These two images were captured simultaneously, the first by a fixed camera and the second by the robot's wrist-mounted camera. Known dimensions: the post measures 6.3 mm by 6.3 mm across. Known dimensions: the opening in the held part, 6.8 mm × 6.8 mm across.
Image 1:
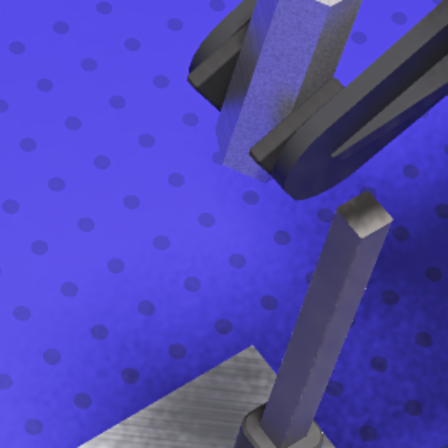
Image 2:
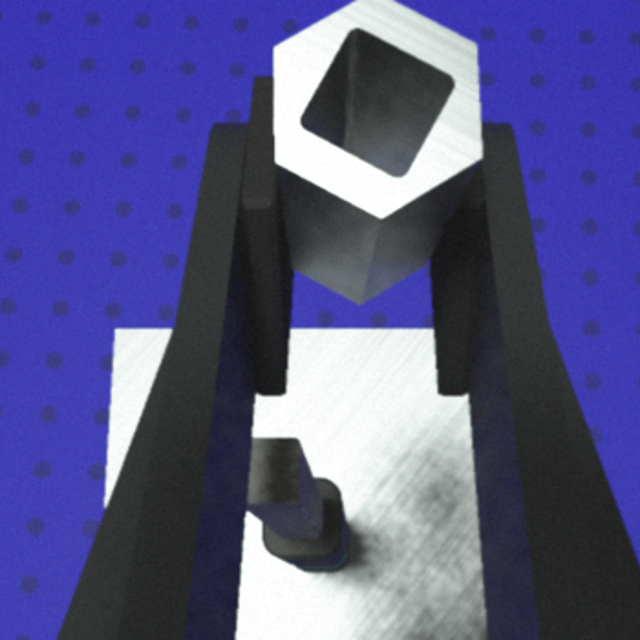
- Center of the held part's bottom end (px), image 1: (256, 147)
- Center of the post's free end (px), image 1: (364, 214)
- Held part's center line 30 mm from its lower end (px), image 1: (307, 7)
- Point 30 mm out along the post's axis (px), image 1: (407, 100)
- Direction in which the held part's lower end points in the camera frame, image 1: [-0.15, 0.62, 0.77]
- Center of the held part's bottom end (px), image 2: (358, 229)
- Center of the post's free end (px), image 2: (267, 470)
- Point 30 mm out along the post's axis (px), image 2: (237, 429)
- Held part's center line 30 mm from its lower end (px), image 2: (372, 137)
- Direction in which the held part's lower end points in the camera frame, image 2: [-0.03, 0.19, 0.98]
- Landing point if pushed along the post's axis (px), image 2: (358, 288)
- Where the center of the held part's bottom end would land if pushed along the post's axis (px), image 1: (234, 224)
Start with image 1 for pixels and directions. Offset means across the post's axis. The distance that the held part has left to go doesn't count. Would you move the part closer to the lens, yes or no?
No
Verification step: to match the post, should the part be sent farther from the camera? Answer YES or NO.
YES
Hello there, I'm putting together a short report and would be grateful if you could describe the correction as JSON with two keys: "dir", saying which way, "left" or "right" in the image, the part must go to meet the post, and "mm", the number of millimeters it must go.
{"dir": "right", "mm": 18}
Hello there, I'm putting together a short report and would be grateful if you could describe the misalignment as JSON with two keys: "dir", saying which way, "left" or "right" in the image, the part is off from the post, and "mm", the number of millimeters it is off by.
{"dir": "left", "mm": 18}
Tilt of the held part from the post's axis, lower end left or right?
Left
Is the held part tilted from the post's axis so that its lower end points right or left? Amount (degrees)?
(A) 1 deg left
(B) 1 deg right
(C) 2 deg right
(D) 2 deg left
D
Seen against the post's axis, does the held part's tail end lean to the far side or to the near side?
Far side
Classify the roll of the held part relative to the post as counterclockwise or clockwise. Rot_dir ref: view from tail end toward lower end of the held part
Clockwise
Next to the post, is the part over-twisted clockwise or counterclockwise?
clockwise
